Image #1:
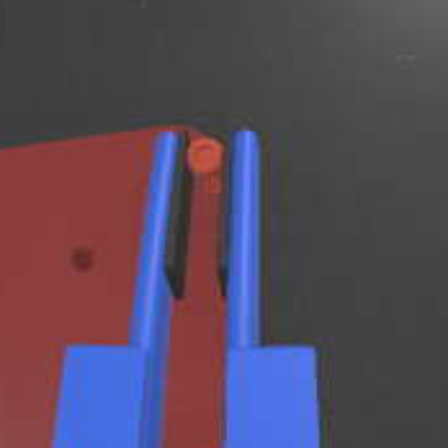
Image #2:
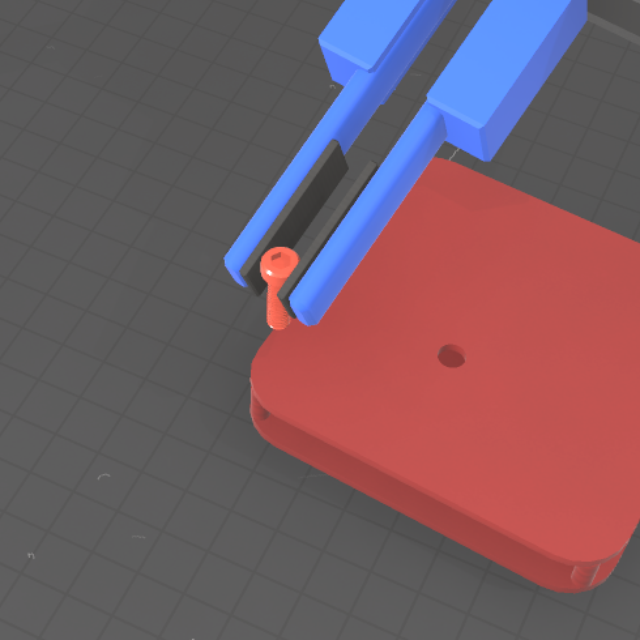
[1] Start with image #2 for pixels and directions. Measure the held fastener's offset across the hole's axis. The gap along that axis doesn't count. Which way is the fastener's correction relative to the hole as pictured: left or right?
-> Right
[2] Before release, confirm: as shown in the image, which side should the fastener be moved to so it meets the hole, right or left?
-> Right
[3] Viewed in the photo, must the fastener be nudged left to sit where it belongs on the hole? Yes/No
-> No
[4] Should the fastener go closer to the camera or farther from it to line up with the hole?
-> Closer
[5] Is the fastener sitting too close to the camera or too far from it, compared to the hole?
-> Too far
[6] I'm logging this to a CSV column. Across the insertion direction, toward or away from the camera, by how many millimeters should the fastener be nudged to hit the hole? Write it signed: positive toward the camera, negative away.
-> 1.3
